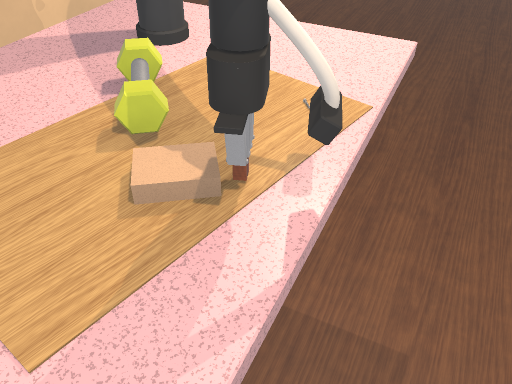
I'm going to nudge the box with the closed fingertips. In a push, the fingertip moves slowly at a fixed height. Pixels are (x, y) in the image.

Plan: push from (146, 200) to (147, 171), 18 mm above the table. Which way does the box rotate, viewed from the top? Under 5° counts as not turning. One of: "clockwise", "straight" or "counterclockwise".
clockwise
